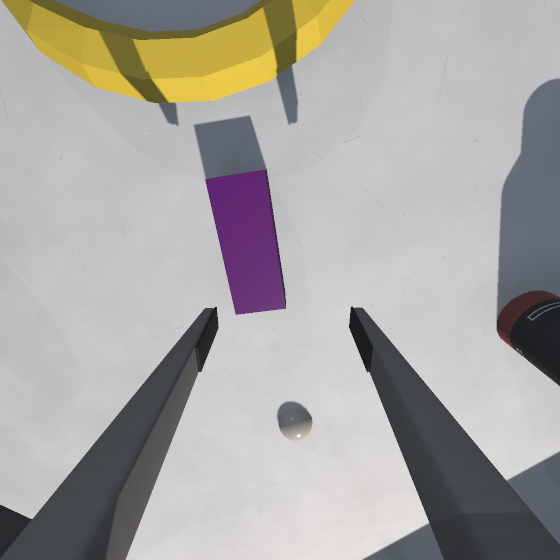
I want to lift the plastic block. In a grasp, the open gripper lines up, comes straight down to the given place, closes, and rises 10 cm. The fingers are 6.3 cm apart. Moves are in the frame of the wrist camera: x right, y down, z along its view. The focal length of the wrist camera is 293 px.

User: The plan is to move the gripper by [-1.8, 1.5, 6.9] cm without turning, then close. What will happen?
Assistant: The fingers miss it, and close on air.

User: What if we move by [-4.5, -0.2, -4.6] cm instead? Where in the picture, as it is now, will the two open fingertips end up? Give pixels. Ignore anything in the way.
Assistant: [46, 327] and [242, 327]

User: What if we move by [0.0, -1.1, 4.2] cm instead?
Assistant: [232, 291] and [333, 291]

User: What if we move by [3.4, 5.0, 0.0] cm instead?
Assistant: [289, 421] and [421, 421]

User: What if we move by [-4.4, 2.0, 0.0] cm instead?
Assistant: [126, 358] and [257, 359]

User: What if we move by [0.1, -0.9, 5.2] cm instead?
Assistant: [236, 294] and [332, 293]

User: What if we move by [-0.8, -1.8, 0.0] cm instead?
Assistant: [201, 279] and [333, 278]

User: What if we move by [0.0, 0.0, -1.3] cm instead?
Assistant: [211, 321] and [357, 320]

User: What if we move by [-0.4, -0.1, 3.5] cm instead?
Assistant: [223, 307] and [329, 307]
